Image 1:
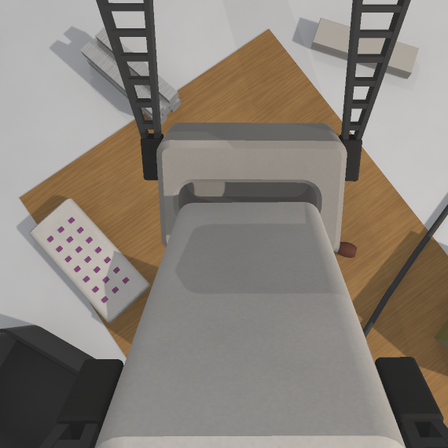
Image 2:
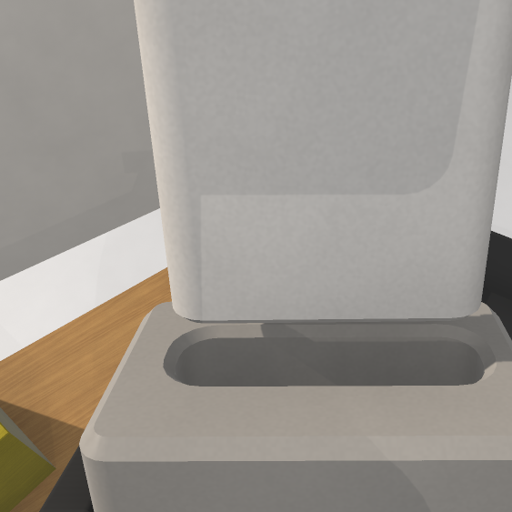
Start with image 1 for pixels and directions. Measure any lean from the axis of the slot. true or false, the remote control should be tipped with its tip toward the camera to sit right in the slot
true
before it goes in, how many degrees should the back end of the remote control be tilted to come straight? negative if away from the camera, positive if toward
-1.6°
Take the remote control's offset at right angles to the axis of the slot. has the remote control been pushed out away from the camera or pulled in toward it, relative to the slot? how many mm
pushed out away from the camera, 3.5 mm
